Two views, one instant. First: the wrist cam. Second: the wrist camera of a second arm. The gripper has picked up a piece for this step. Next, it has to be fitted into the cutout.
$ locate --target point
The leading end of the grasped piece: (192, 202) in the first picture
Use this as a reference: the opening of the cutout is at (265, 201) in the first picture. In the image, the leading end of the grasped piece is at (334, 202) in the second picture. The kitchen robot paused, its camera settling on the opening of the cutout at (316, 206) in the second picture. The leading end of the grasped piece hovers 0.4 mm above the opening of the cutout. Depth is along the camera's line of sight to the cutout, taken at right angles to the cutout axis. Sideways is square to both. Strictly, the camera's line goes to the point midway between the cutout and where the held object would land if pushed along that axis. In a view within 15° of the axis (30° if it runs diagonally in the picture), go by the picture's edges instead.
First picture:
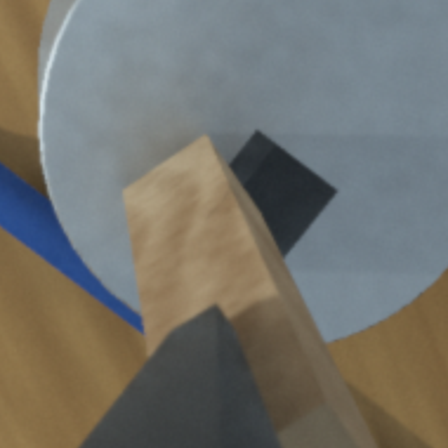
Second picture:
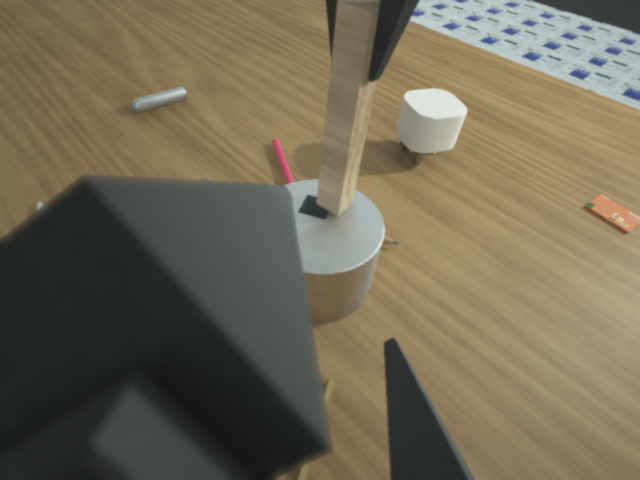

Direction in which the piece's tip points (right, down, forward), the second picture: [-0.09, 0.67, 0.73]

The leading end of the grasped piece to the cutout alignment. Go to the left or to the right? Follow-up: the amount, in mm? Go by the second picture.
9.4 mm left
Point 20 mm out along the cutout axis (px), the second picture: (318, 176)
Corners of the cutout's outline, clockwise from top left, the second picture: (307, 194), (333, 201), (325, 219), (297, 212)
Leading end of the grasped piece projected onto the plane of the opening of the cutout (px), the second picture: (334, 203)
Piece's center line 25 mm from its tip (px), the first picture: (210, 255)
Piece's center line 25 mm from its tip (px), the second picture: (340, 163)

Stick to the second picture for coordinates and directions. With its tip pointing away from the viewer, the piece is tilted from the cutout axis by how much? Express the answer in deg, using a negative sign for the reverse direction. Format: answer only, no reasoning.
0
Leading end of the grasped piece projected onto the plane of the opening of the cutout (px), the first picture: (191, 201)
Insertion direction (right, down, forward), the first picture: [-0.10, -0.30, 0.95]
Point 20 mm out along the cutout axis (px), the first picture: (290, 243)

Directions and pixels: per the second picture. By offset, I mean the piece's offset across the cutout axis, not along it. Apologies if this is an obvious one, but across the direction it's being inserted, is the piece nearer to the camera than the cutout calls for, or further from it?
further
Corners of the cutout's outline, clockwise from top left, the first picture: (256, 128), (338, 190), (272, 272), (191, 212)

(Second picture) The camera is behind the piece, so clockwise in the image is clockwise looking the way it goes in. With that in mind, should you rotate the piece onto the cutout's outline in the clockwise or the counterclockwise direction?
Rotate it in the counterclockwise direction.

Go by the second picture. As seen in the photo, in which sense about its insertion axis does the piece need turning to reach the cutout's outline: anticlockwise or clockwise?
anticlockwise

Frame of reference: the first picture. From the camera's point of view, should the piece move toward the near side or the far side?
Toward the far side.

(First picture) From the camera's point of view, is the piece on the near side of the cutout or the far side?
The near side.

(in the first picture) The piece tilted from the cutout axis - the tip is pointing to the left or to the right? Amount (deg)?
1° right

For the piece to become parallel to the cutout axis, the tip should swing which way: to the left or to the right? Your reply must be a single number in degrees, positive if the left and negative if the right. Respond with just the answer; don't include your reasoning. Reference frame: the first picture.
+1
